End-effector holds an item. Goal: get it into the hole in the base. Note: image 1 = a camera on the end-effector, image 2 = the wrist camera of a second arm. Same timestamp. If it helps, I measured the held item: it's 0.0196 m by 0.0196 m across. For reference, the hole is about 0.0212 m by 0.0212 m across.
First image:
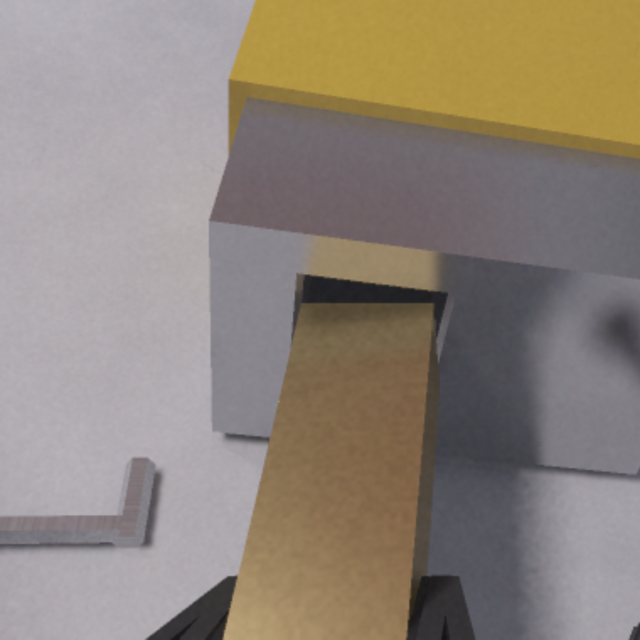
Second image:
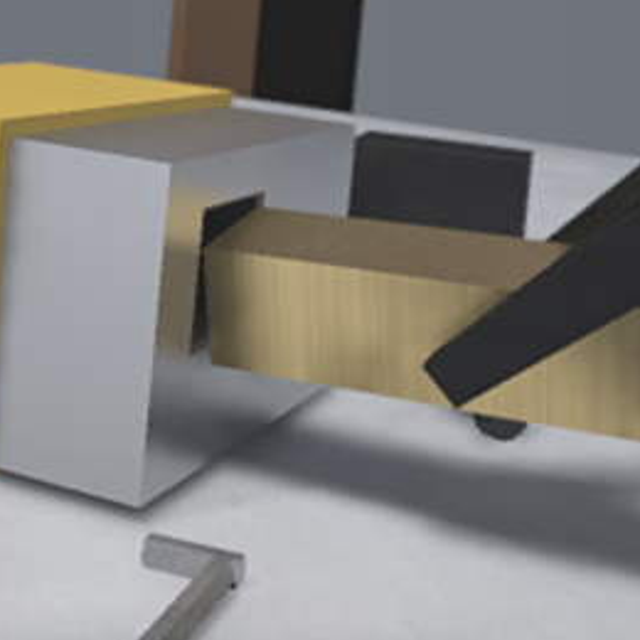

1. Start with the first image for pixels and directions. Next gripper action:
Swing the item's back end 3° away from the viewer, pivoting on its tip. Roll it 12° clockwise, as seen from its back end. Shift the item 1 mm to the left and 2 mm toward the viewer. Then guide it straight in.
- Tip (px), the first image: (373, 347)
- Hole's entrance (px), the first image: (368, 333)
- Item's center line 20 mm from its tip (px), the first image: (358, 455)
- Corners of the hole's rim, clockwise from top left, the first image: (303, 278), (448, 297), (426, 382), (295, 367)
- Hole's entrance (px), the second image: (228, 270)
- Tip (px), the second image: (235, 283)
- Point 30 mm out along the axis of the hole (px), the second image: (404, 305)
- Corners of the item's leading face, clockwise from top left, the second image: (203, 247), (259, 206), (264, 315), (210, 364)
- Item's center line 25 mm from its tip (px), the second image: (379, 304)
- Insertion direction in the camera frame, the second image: [-0.91, -0.11, 0.41]
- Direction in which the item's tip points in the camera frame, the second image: [-0.90, -0.05, 0.44]
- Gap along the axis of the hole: 1 mm
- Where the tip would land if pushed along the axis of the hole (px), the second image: (230, 282)
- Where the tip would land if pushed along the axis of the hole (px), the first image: (374, 343)
